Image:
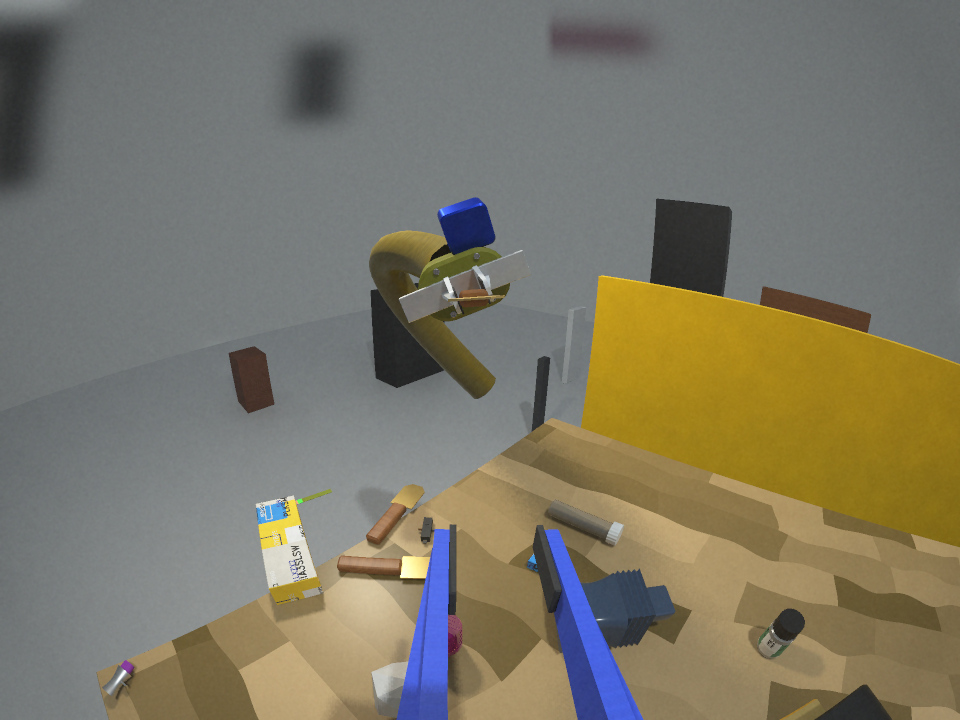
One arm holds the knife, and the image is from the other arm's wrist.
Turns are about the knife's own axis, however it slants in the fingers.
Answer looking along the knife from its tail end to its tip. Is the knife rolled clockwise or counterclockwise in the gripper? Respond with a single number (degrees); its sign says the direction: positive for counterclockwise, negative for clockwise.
17.6

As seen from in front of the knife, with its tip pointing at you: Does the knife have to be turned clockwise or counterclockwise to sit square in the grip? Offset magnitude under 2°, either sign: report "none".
Counterclockwise

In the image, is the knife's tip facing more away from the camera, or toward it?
Toward

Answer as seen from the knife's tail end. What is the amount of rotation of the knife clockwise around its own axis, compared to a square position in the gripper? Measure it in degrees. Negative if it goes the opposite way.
-17.6
